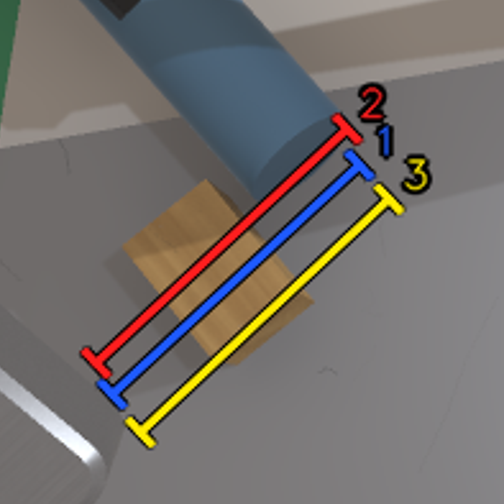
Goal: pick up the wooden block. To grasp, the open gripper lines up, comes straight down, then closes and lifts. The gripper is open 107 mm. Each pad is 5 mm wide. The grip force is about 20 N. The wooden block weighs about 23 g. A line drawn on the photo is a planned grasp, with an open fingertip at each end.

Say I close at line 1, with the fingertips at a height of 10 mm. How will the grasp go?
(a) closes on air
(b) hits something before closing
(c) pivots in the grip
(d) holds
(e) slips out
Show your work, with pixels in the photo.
Open fingertips: [112, 394] and [359, 165]
Way in: clear.
The fingers overlap it by 15 mm from their tips.
Width at the pads: 32 mm
Once gripped, the pads press on it head-on.
Weight: about 23 g
Center of mass: [221, 275], 3 mm horizontally from the middle of where it's gripped
The pads can hold that.
Answer: d
